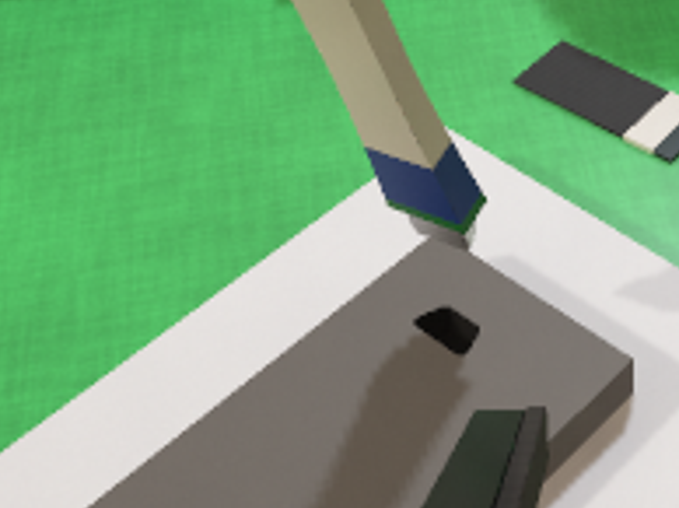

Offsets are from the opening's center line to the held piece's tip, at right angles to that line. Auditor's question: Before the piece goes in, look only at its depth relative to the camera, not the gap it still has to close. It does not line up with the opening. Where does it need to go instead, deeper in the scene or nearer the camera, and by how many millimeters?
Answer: Nearer the camera, 6 mm

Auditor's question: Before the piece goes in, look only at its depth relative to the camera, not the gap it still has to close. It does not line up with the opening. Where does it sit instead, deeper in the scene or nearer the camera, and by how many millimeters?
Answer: Deeper in the scene, 6 mm

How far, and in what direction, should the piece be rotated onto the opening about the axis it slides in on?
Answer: 12.3 degrees clockwise

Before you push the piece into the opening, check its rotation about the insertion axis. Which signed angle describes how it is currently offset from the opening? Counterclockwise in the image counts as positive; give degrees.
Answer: +12.3°

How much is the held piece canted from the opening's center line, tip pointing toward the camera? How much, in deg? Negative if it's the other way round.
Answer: -6.8

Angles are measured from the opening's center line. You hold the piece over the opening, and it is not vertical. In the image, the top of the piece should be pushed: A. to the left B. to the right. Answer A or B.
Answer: B

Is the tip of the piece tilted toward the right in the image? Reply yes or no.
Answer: yes
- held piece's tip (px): [450, 230]
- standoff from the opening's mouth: 12 mm
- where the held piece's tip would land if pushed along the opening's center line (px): [462, 291]
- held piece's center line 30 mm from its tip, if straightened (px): [413, 38]
